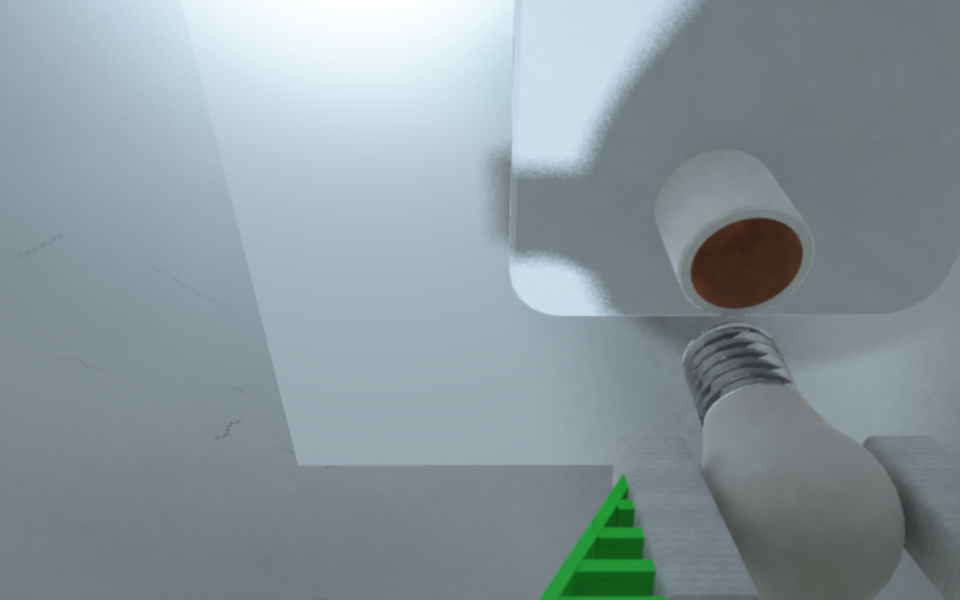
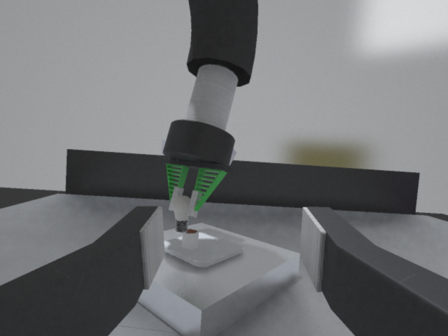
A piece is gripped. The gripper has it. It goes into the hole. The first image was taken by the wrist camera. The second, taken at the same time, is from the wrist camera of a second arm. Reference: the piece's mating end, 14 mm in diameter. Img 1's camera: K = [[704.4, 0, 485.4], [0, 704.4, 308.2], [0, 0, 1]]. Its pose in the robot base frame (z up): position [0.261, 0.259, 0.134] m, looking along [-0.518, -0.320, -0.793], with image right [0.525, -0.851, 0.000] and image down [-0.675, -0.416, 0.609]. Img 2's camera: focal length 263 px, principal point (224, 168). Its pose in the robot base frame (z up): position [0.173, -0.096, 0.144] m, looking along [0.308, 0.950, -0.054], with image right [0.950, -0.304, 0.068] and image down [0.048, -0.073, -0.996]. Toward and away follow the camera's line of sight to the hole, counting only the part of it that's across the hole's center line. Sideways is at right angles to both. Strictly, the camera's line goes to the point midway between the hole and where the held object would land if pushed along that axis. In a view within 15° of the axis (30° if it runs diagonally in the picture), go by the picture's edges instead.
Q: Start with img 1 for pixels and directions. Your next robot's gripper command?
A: Move the piece 7.5 mm right and 12.2 mm to the near side. Then push it straight in.
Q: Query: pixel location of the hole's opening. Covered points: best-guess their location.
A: (746, 265)
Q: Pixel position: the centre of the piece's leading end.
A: (727, 354)
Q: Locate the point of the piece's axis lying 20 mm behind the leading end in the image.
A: (770, 458)
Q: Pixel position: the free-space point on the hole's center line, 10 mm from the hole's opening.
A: (768, 308)
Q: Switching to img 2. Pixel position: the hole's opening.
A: (190, 231)
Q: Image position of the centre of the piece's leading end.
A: (181, 231)
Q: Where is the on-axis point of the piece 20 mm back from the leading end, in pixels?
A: (182, 213)
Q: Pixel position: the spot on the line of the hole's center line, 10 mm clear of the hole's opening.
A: (191, 222)
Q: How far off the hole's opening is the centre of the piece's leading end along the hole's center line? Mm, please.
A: 2.7 mm
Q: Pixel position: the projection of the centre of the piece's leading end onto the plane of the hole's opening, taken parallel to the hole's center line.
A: (180, 233)
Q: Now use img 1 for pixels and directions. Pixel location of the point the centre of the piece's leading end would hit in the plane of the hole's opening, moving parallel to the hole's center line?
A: (722, 343)
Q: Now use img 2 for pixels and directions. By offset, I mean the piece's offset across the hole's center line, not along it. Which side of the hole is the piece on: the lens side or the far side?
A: the lens side
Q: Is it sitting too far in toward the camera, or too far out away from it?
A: Too far in toward the camera
